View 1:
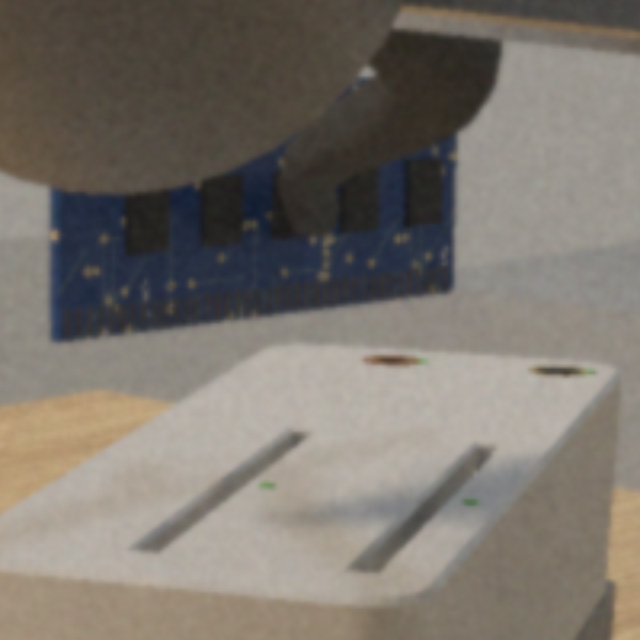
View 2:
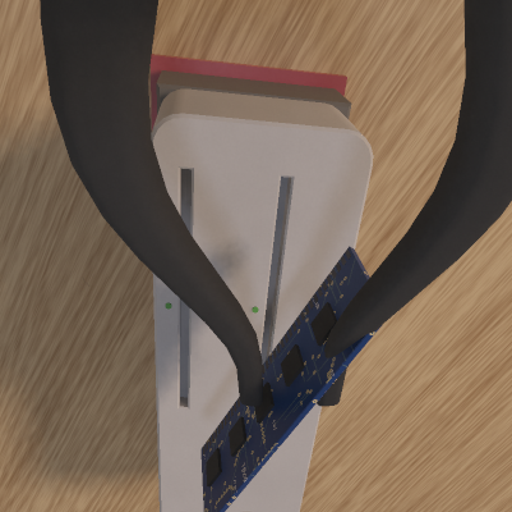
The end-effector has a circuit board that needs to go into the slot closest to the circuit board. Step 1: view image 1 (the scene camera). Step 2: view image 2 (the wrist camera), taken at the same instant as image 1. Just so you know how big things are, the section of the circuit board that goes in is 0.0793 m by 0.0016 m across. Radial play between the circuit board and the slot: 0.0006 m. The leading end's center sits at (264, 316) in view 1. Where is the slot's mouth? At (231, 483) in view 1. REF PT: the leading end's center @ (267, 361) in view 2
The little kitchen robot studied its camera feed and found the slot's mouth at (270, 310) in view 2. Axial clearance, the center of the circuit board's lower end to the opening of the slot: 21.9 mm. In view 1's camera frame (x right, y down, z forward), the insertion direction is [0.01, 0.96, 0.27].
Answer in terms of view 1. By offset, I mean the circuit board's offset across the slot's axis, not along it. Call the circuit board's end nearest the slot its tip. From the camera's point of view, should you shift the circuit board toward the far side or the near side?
The near side
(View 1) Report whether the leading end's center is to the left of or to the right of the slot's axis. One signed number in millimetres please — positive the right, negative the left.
3.5
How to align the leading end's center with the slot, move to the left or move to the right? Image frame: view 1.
left
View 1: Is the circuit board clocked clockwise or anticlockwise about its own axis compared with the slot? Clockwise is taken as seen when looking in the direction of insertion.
clockwise
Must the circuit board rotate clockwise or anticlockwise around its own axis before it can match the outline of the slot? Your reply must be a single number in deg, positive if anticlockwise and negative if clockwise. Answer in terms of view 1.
26
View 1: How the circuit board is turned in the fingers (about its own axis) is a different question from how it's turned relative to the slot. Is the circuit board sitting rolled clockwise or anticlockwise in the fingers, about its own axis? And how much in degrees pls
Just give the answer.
clockwise, 32°
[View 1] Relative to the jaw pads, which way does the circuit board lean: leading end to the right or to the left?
right
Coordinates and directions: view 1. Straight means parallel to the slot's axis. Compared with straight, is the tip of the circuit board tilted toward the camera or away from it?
The tip is tilted 3° toward the camera.
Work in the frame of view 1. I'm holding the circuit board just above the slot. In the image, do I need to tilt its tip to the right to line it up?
No
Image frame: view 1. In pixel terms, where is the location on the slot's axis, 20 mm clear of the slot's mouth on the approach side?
(236, 334)
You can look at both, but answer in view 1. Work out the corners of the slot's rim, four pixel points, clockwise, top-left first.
(133, 548), (292, 428), (312, 430), (156, 550)
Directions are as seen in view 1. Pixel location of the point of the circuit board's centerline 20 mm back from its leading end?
(266, 162)
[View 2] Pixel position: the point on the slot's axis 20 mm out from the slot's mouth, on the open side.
(277, 345)
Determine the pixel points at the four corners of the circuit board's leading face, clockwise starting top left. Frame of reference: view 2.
(344, 251), (349, 254), (207, 446), (203, 445)
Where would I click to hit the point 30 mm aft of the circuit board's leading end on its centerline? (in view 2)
(283, 437)
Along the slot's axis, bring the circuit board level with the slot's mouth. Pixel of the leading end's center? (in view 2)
(261, 321)
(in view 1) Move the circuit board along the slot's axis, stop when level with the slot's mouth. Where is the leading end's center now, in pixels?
(258, 479)
